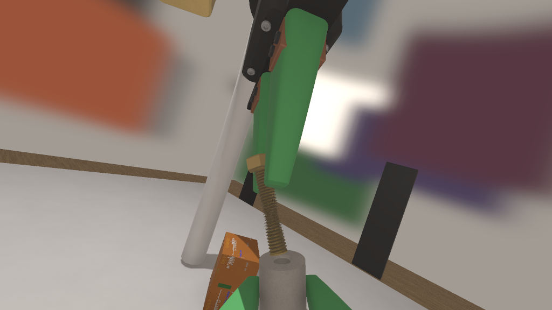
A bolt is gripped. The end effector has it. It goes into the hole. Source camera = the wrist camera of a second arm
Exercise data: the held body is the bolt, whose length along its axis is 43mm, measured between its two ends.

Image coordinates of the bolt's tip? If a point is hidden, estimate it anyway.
(278,253)
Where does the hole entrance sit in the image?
(282,259)
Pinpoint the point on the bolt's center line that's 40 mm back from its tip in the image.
(261,162)
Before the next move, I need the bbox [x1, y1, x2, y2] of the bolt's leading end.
[269, 250, 287, 256]
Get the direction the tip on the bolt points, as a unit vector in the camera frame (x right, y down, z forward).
[0.20, 0.94, -0.26]
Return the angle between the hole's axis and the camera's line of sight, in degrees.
66°
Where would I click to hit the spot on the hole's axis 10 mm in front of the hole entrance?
(281,240)
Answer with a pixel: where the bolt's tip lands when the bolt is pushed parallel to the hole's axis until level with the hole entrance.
(279,285)
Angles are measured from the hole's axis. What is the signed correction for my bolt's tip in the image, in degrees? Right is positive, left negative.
-11°
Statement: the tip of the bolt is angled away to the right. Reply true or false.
true
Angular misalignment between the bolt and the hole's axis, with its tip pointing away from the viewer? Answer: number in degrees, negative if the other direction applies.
-13
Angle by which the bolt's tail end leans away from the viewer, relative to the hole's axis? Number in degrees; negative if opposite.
+13
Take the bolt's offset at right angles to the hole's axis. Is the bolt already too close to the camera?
Yes
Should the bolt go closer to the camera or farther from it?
Farther
